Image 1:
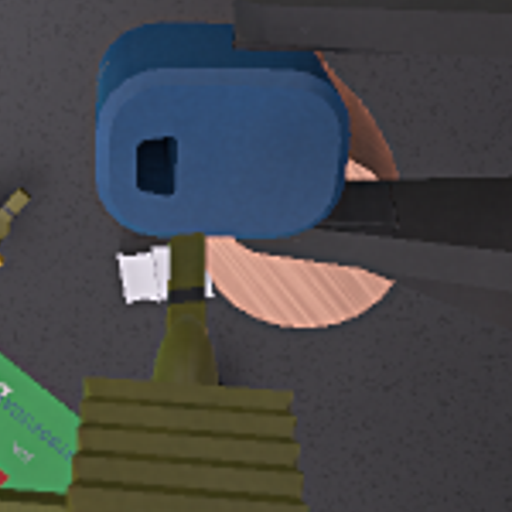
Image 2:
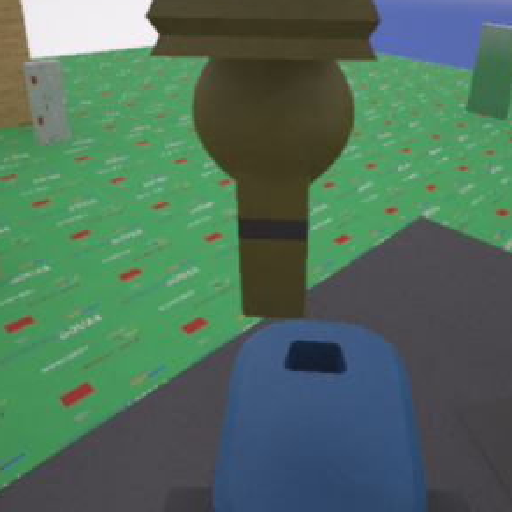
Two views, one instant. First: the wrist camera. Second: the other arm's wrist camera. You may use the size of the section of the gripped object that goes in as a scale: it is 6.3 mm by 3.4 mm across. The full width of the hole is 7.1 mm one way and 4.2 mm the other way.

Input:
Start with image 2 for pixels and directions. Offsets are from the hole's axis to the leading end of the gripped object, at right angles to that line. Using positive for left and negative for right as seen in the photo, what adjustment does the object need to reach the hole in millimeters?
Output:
-4.6 mm

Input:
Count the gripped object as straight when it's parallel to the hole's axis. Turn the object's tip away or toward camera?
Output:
away

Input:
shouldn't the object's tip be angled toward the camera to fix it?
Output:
no

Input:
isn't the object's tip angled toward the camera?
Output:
yes

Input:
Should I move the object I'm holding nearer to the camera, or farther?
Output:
I should move it farther.

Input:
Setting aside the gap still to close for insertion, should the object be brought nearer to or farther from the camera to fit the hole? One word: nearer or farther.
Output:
farther
